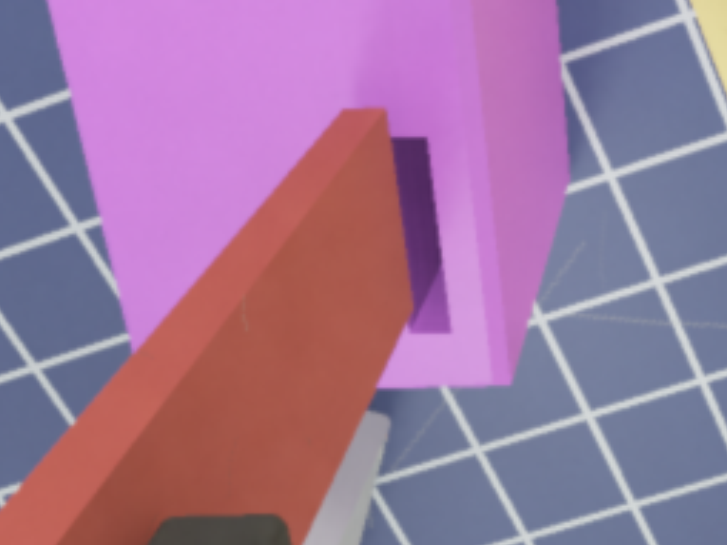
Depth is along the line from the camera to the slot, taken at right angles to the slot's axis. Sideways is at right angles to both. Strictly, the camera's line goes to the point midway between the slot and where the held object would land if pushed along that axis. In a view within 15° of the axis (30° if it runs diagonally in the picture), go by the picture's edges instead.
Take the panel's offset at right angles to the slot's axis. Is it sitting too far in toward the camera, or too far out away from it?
Too far in toward the camera

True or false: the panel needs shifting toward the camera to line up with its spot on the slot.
False

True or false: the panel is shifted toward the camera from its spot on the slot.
True

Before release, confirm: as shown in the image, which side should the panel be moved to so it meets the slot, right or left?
Right
